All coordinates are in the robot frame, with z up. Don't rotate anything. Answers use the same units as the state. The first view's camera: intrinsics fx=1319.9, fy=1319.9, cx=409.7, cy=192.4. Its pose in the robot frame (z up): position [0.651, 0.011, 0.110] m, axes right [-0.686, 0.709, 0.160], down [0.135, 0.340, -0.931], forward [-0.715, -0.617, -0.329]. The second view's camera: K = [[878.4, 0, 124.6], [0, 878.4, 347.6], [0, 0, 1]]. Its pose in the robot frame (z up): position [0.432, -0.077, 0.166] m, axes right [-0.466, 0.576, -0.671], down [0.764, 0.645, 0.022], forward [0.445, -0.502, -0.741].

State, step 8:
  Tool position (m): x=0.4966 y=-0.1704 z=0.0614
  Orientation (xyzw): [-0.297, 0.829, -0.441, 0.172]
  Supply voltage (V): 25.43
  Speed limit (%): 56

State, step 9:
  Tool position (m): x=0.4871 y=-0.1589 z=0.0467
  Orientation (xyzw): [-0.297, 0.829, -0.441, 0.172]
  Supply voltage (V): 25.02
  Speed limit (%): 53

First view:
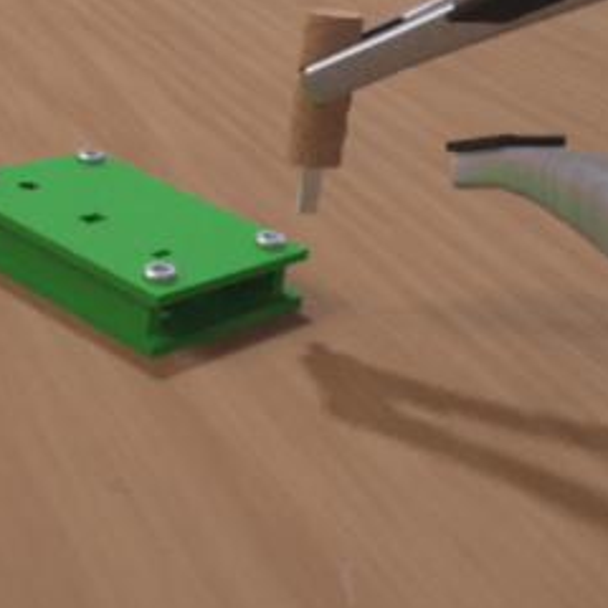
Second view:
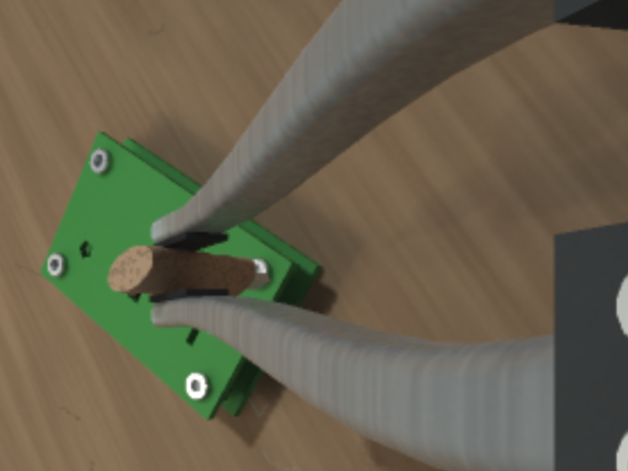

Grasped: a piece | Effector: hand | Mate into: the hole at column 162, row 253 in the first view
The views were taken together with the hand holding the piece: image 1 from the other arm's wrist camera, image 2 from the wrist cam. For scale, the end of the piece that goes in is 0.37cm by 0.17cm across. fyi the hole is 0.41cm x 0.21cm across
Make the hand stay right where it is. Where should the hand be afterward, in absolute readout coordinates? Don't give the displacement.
x=0.4871 y=-0.1589 z=0.0467
